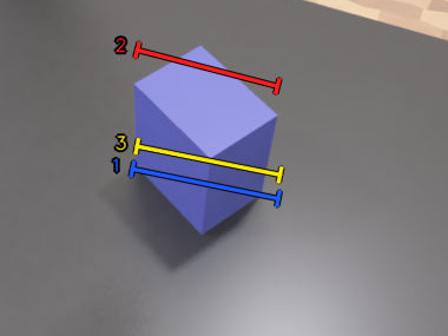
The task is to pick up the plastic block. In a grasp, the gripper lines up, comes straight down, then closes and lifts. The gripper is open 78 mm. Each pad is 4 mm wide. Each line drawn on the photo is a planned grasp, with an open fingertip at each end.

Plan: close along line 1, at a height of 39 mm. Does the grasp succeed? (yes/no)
no
